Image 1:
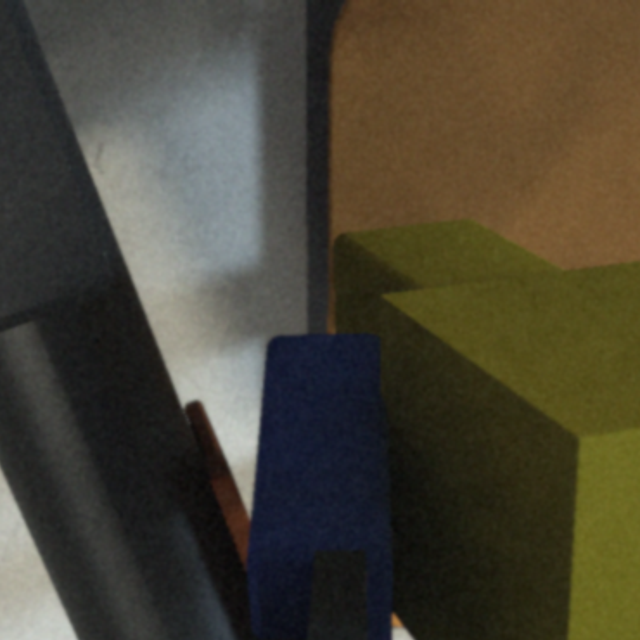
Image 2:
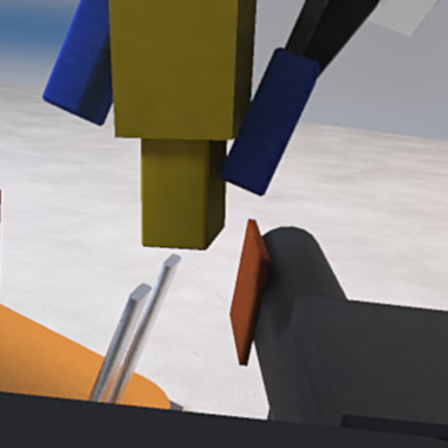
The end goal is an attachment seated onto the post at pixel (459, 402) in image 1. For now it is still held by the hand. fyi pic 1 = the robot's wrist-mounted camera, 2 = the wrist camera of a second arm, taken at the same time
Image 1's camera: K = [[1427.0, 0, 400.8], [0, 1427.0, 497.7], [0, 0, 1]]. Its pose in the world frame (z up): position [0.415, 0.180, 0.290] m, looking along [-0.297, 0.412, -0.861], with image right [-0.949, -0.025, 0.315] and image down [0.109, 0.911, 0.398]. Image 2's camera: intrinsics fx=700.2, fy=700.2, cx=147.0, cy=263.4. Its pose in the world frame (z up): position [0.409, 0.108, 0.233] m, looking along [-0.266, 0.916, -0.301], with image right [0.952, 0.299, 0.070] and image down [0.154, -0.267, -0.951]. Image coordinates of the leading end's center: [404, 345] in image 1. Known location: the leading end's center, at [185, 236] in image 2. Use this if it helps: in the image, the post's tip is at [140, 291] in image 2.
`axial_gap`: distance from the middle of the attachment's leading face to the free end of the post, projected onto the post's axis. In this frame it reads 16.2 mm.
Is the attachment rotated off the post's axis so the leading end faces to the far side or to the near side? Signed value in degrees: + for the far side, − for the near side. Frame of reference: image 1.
-4
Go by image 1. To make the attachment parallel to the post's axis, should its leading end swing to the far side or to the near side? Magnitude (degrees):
Far side, 4°
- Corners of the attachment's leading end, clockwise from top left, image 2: [140, 247], [166, 224], [226, 227], [207, 251]
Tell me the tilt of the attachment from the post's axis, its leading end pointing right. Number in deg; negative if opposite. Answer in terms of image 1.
-21
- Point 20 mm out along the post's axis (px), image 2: [181, 190]
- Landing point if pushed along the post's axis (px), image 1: [399, 278]
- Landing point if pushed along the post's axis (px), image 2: [149, 323]
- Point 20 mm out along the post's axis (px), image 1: [478, 508]
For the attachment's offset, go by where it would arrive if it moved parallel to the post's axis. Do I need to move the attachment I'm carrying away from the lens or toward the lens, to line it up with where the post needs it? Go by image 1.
I need to move it away from the lens.
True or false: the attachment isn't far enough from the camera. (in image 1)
True
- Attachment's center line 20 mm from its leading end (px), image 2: [186, 104]
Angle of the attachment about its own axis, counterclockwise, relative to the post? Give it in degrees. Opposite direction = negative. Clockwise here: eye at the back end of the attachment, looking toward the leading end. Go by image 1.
2
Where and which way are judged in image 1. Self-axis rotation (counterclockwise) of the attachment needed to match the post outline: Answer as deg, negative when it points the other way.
-2
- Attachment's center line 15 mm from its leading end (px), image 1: [508, 426]
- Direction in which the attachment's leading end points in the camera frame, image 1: [-0.39, -0.40, 0.83]
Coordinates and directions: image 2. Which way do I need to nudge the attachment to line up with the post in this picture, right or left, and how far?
Left, 3 mm
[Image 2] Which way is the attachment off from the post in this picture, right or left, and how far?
Right, 3 mm
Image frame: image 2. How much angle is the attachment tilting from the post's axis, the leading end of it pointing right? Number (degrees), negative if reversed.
21
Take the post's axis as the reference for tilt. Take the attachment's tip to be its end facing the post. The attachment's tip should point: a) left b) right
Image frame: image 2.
a
